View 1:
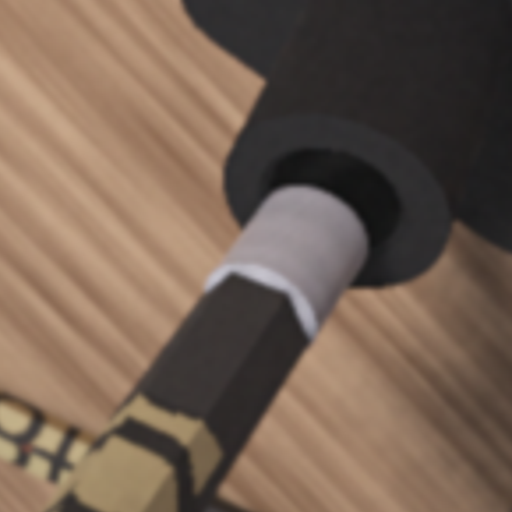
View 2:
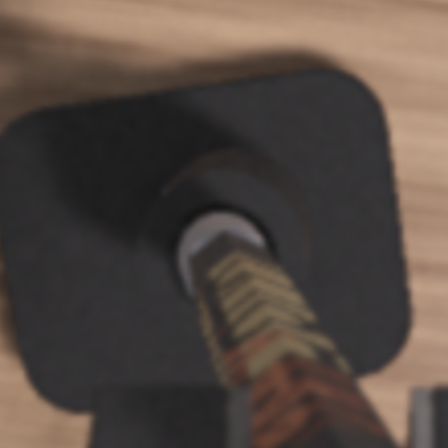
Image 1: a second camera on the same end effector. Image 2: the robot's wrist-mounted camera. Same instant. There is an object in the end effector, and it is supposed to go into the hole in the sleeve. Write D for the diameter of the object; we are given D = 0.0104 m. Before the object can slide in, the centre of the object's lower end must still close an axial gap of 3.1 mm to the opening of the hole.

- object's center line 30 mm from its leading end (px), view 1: (181, 427)
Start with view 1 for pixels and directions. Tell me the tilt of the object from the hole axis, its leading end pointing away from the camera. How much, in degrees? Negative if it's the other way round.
4
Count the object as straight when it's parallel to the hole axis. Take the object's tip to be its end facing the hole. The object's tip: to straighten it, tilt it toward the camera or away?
Toward, by 4°.
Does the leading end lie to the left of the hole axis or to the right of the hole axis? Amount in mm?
0 mm
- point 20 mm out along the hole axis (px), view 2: (210, 283)
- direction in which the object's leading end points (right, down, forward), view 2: [-0.13, -0.21, 0.97]
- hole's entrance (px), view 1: (331, 204)
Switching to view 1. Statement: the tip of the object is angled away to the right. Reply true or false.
true
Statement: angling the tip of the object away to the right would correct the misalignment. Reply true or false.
false
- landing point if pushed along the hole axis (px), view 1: (325, 207)
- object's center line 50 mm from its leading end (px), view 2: (258, 332)
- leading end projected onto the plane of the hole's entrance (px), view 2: (222, 251)
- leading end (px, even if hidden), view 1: (316, 228)
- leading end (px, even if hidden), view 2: (220, 255)
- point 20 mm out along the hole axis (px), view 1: (270, 348)
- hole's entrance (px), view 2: (221, 258)
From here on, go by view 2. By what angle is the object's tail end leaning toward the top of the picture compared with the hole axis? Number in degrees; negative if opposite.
0
